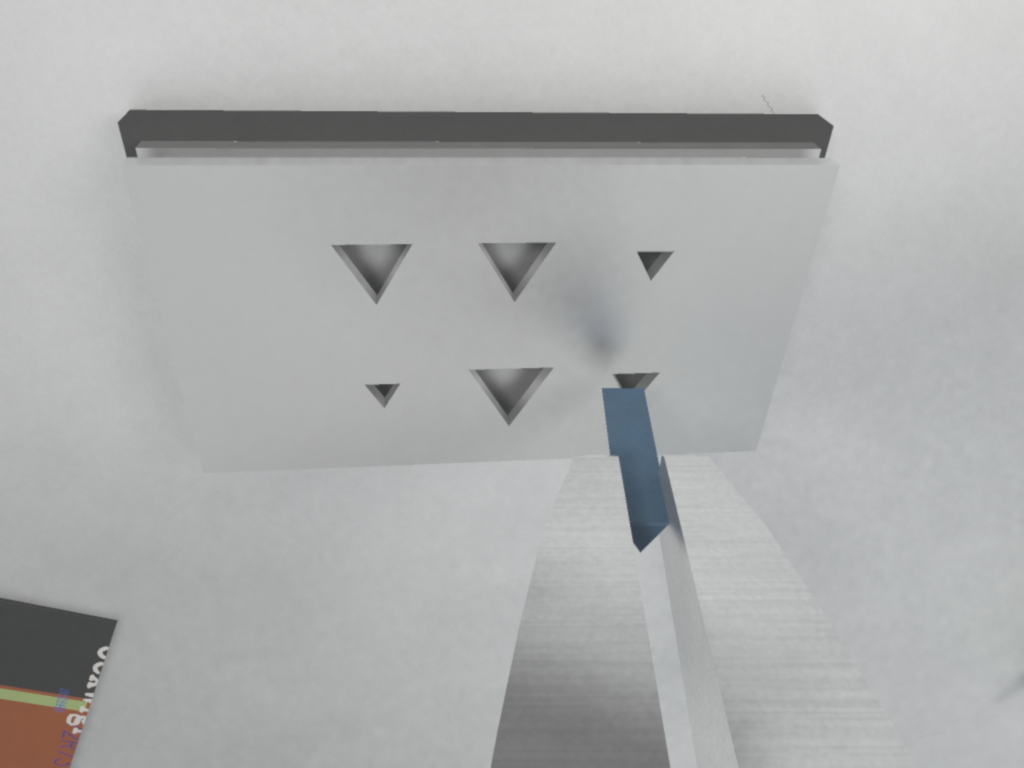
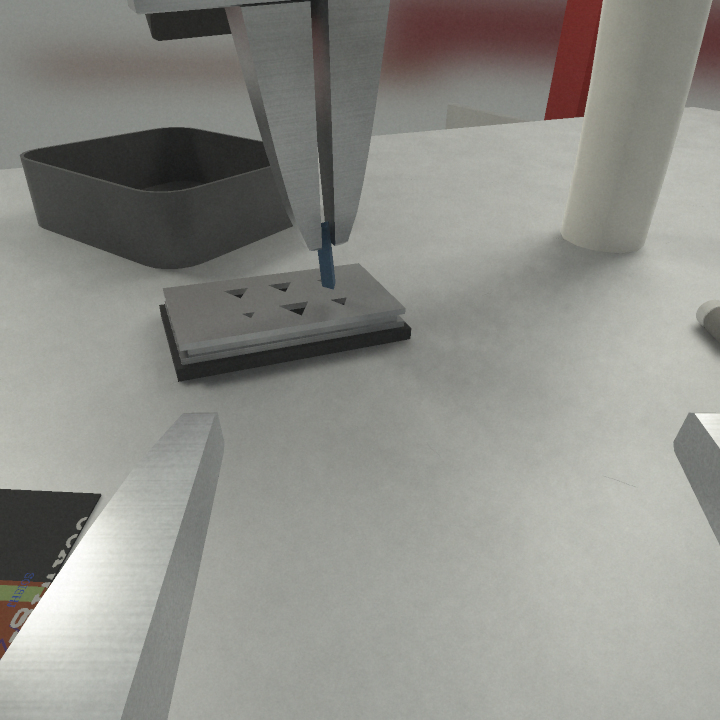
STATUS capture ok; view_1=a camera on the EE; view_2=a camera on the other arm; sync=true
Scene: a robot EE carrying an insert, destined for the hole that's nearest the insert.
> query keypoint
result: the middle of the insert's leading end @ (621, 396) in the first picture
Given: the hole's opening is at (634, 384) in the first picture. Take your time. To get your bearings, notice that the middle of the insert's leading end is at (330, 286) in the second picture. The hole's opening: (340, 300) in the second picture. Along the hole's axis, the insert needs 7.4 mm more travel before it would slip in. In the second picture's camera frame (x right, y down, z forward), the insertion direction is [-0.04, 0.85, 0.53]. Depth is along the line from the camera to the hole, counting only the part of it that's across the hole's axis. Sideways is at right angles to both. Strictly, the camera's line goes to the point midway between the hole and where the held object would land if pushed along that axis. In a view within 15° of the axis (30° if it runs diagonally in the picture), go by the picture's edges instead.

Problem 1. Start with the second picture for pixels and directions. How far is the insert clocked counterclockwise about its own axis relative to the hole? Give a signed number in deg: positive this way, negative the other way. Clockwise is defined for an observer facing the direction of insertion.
+2

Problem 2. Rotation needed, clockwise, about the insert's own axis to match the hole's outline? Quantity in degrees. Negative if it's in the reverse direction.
+2

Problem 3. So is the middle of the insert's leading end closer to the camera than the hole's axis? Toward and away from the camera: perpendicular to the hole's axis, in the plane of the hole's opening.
No

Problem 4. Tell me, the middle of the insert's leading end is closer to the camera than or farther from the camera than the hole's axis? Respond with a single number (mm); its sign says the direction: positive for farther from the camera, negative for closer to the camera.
+1.1

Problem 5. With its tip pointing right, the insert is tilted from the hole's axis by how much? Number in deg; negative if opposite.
+6

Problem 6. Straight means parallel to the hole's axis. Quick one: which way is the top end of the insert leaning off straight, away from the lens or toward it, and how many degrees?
Toward the lens, 2°

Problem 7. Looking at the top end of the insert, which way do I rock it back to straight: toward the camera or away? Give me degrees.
Away from the camera, 2°
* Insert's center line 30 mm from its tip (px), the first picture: (640, 515)
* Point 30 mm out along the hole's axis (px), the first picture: (676, 493)
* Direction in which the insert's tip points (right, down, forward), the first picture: [0.02, -0.59, 0.81]
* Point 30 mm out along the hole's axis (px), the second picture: (341, 245)
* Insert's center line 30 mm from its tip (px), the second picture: (324, 231)
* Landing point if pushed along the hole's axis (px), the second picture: (330, 299)
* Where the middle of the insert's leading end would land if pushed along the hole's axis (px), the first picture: (613, 373)
